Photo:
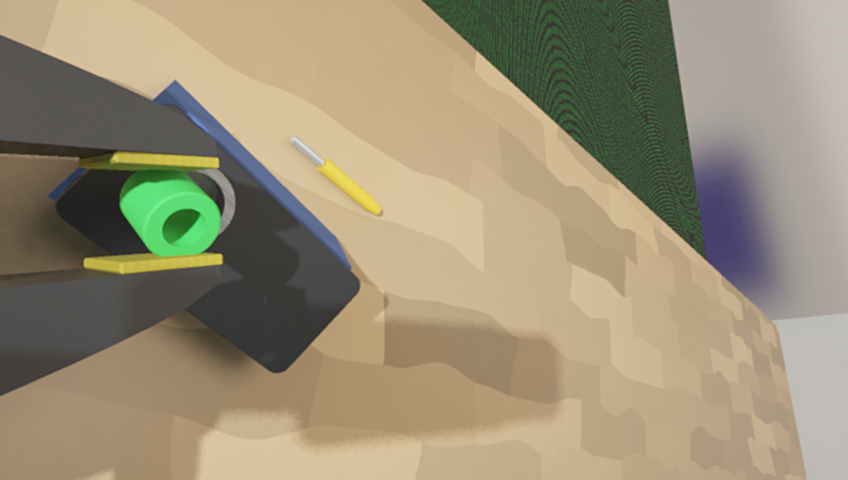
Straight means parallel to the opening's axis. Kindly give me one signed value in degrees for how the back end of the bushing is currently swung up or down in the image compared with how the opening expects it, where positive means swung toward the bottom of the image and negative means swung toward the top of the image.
+17°

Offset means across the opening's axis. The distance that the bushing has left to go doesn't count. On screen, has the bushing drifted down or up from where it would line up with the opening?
Up

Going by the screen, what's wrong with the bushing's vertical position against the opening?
It's high

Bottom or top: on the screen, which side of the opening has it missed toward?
top

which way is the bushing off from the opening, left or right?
left

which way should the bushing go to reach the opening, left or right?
right

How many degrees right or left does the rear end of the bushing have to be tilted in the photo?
15° left.
